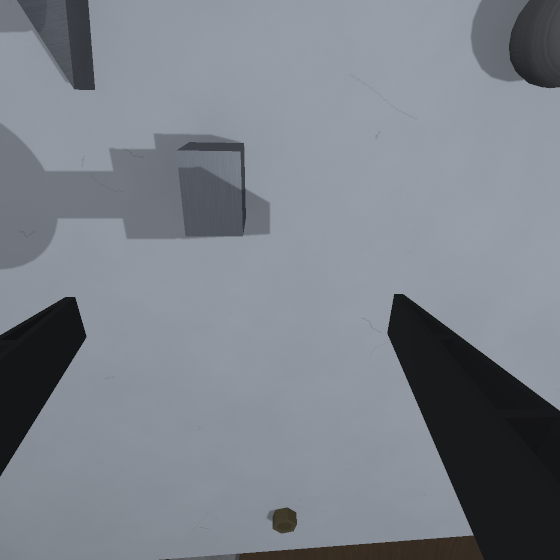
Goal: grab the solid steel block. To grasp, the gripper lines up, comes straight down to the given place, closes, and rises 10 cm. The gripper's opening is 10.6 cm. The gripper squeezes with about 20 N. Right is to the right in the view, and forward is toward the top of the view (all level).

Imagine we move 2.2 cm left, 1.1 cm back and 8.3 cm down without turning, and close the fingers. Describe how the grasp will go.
The fingers miss it, and close on air.

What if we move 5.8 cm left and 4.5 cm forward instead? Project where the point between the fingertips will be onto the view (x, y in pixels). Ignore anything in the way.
(23, 184)

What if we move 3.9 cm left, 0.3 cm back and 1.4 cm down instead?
(138, 303)

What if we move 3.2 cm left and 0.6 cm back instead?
(146, 332)

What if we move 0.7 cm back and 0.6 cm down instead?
(240, 323)
